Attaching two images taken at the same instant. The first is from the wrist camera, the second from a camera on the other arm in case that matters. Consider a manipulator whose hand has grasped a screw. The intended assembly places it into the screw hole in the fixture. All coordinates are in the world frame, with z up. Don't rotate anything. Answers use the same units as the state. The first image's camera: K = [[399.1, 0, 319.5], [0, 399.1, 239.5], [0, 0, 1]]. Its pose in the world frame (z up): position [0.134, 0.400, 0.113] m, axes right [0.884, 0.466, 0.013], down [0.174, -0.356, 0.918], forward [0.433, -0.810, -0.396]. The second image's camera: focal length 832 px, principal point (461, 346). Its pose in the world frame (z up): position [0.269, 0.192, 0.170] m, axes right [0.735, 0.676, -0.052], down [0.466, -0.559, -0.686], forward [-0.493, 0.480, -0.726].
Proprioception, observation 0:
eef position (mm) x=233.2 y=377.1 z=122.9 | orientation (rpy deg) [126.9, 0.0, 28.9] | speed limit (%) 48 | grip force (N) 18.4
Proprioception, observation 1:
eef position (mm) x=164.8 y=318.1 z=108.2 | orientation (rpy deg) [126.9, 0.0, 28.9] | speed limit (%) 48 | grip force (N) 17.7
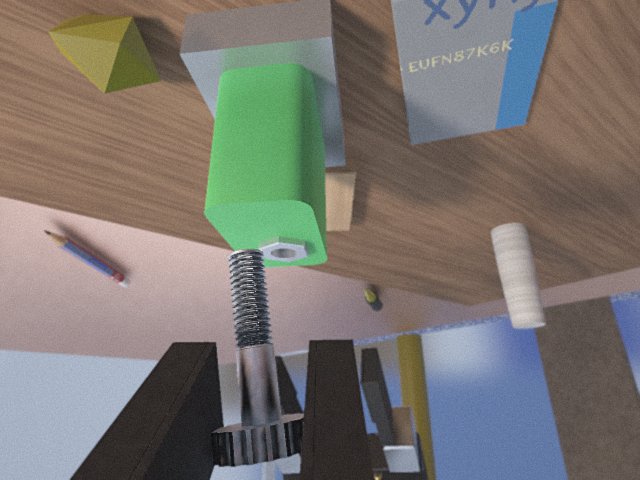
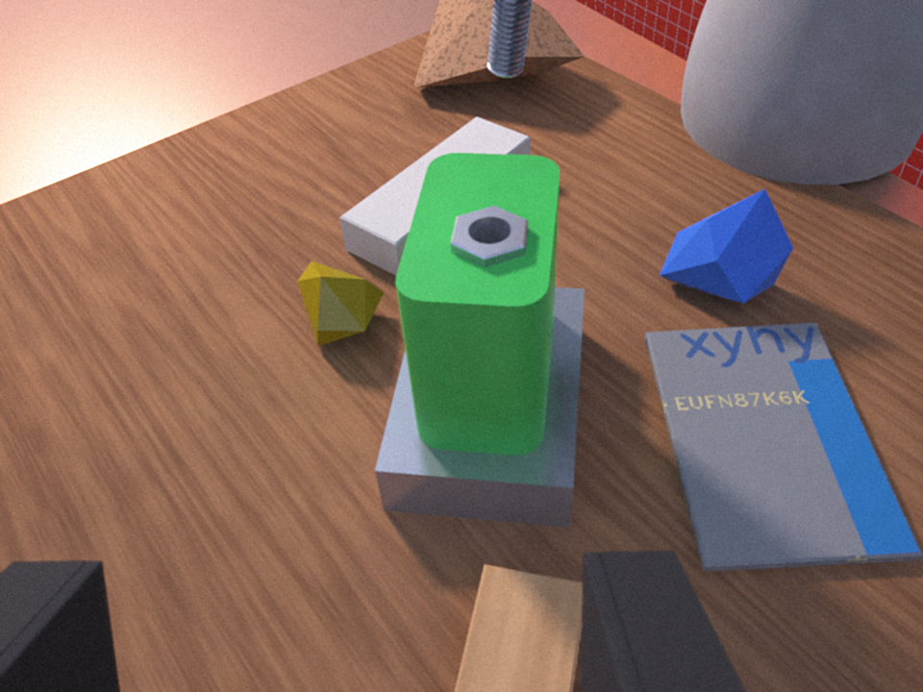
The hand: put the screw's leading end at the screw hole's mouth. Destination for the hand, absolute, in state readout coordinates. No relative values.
x=186.7 y=287.4 z=93.5
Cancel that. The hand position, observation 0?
x=233.2 y=377.1 z=122.9
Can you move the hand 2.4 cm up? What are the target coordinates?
x=164.8 y=318.1 z=132.2
